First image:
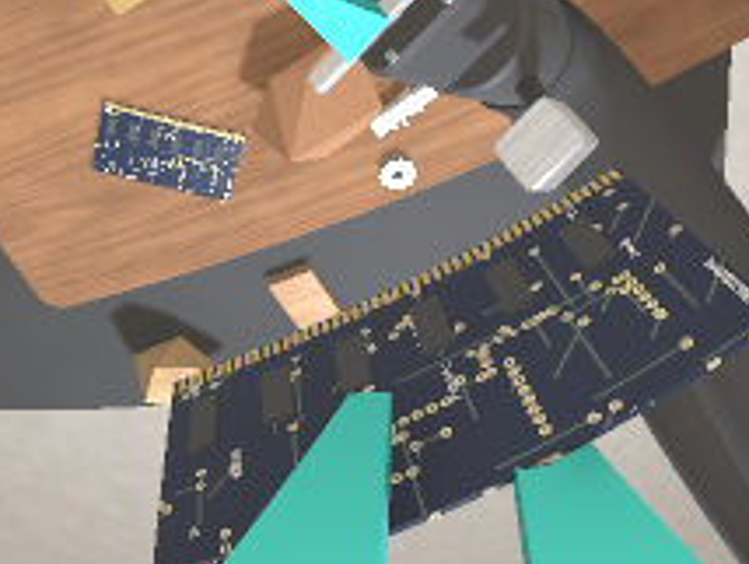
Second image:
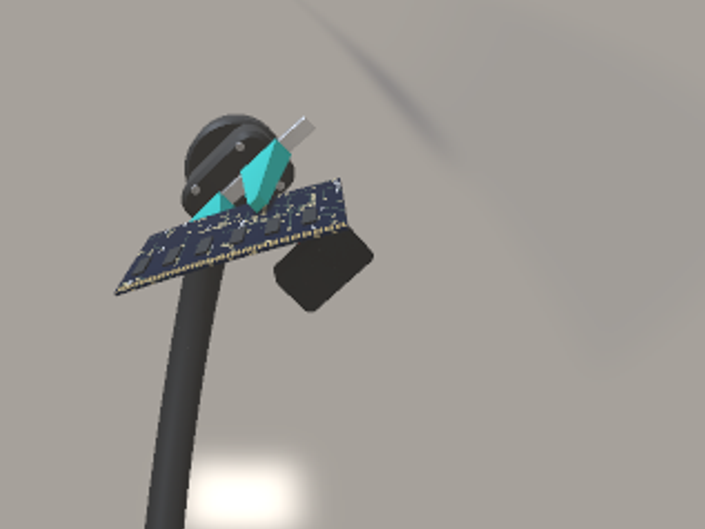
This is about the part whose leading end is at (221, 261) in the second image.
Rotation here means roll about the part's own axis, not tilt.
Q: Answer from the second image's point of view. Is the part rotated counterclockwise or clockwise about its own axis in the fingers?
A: clockwise
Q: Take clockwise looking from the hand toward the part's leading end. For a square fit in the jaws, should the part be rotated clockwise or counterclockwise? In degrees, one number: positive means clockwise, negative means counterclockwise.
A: 24
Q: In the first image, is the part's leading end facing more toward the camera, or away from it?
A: away
